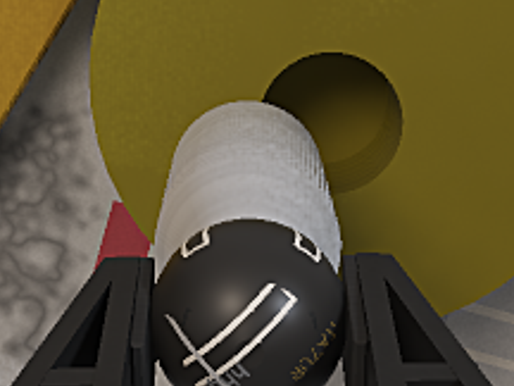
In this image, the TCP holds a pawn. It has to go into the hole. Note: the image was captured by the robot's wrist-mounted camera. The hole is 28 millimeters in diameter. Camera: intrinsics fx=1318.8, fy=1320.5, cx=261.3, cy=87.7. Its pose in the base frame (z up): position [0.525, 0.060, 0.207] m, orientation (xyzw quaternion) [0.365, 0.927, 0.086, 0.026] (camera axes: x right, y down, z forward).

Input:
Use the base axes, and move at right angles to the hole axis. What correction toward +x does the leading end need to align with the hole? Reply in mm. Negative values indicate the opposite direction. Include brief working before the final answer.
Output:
Move to the right ≈ 16.2 mm, along [-0.73, 0.68, 0.00]
Move toward the bottom of the picture ≈ -3.6 mm, along [0.68, 0.73, 0.00]
x: 16.2 × -0.73 + -3.6 × 0.68 = -14.3 mm
So: -14.3
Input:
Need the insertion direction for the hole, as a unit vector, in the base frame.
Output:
[0.00, 0.00, -1.00]
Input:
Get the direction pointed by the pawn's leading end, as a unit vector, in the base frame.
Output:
[0.01, 0.01, -1.00]
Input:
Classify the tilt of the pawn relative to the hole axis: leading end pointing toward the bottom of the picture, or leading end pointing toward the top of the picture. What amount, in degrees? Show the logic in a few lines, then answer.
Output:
Leading end at (246, 174)
50 mm back along its center line: (247, 257)
If it were straight, that would be at (247, 263)
The difference has a component of 5.6 px toward the top of the picture
At about 7.03 px/mm, that's 5.6 / 7.03 = 0.8 mm
Its back end leans asin(0.8 / 50) = 1° that way, so its leading end points toward the bottom of the picture
So: 1° down
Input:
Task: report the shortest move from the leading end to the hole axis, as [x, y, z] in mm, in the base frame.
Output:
[-14.4, 8.4, 0.0]
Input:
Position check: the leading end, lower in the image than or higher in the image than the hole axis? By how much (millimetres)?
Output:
3.6 mm lower
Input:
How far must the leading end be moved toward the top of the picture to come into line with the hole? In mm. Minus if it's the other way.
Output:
3.6
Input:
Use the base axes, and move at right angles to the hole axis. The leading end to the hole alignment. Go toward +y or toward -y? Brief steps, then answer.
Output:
Move to the right ≈ 16.2 mm, along [-0.73, 0.68, 0.00]
Move toward the bottom of the picture ≈ -3.6 mm, along [0.68, 0.73, 0.00]
y: 16.2 × 0.68 + -3.6 × 0.73 = 8.4 mm
So: +y
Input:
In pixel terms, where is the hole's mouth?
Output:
(330, 123)
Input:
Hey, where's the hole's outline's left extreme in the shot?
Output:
(258, 124)
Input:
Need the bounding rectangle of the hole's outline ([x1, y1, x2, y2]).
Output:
[258, 52, 402, 193]
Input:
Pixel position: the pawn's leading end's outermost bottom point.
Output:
(246, 244)
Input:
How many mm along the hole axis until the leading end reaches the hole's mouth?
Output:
Can't tell exactly from nearly end-on: probably 18 to 45 mm. A side view would settle it.
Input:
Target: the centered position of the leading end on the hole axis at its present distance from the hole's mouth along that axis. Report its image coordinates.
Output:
(340, 153)
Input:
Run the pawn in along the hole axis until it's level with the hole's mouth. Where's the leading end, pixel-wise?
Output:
(246, 142)
